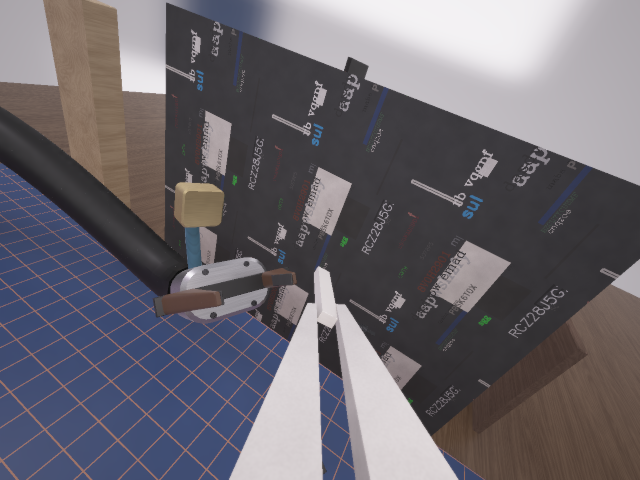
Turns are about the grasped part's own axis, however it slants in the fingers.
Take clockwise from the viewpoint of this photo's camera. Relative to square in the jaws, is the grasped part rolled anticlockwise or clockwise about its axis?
Clockwise
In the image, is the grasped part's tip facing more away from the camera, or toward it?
Away
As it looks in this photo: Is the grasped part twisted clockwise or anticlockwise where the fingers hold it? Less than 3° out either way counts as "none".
Clockwise
